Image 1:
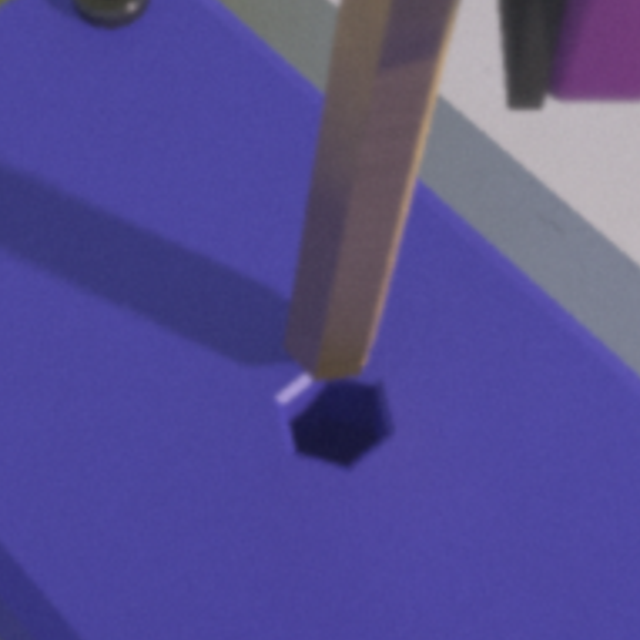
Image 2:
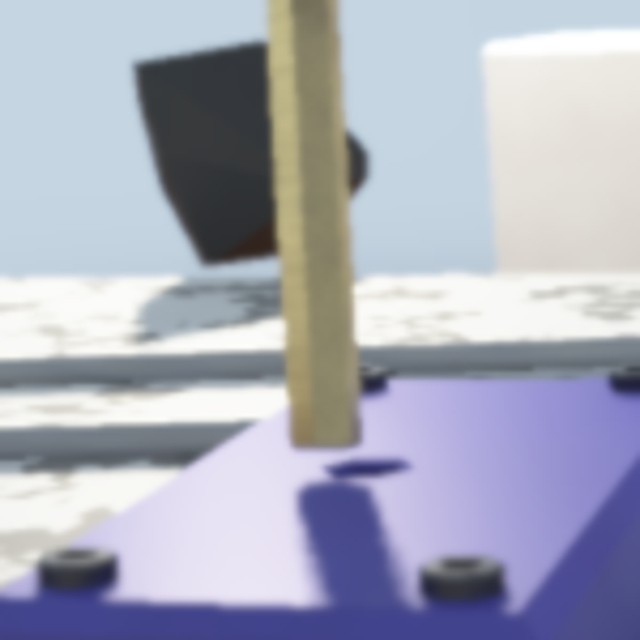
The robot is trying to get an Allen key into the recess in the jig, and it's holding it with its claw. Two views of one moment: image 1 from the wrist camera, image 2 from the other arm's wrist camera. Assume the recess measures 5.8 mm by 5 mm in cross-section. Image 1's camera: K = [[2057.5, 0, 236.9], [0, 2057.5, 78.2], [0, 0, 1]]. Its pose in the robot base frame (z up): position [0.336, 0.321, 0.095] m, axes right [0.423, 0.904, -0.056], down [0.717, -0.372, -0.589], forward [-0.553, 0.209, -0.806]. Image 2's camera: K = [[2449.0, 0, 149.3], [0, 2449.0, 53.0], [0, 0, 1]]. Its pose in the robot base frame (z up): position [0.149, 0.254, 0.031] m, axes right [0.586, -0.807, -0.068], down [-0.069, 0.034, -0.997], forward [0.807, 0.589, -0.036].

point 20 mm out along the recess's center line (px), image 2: (348, 175)
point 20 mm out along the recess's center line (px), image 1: (327, 214)
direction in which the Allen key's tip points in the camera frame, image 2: [0.05, 0.99, -0.09]
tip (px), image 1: (329, 343)
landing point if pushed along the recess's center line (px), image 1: (329, 360)
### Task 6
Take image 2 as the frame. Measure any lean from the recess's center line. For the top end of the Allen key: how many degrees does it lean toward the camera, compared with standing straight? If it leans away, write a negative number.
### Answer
-8°
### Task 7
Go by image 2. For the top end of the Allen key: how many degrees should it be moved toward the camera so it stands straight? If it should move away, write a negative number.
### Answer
+8°
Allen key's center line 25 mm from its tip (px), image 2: (306, 79)
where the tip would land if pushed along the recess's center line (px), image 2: (328, 475)
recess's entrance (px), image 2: (367, 467)
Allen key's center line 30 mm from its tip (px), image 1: (392, 41)
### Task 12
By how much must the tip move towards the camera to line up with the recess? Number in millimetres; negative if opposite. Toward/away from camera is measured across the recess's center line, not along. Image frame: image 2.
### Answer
-2.0
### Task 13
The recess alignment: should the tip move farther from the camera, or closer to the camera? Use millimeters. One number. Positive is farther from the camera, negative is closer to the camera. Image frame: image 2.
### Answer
2.0
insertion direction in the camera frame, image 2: [0.07, 1.00, 0.04]
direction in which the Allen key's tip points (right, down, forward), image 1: [-0.05, 0.52, 0.85]
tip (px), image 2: (326, 448)
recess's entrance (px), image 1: (335, 415)
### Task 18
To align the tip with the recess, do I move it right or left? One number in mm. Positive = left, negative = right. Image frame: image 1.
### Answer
-0.2
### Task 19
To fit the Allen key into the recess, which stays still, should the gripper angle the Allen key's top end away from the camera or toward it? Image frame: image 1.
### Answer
Angle the top end 5 degrees away from the camera.
